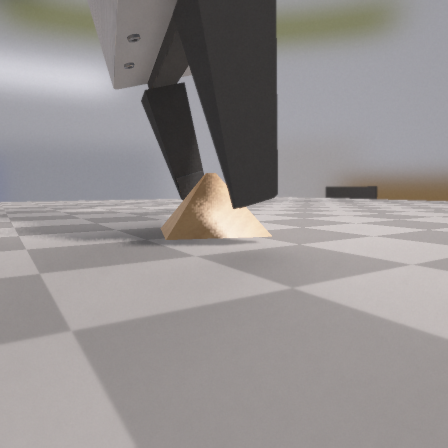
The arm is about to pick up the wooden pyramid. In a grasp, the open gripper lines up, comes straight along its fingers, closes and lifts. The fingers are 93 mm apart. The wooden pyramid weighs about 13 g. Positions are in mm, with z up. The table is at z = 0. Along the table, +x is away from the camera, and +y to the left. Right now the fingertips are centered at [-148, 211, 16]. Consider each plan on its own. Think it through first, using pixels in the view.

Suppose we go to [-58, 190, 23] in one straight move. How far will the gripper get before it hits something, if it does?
Path of the gripper's tip: [217, 199] to [248, 186]
Height above the table: 16 mm to 23 mm
Nothing is in the way.
Answer: All the way

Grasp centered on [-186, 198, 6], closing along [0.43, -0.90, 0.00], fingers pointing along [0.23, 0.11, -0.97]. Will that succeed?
Open fingertips: [128, 236] and [344, 223]
Their height above the table: 6 mm
Way in: clear.
Between the pads: nothing. They close 16 mm to the side of it.
Answer: No.
